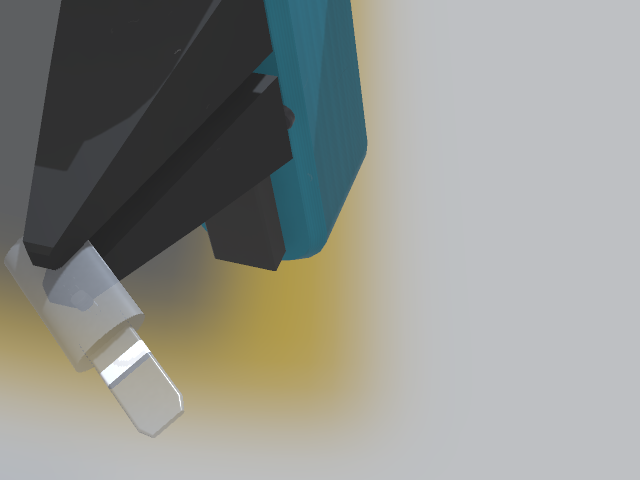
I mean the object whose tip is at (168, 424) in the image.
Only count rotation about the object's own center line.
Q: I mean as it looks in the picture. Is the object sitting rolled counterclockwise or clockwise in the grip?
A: Counterclockwise
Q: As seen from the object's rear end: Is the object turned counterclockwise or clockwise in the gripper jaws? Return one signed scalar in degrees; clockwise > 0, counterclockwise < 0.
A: 17
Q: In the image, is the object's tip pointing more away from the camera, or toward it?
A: Toward
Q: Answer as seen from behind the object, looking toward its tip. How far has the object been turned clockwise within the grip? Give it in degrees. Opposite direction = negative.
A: 17
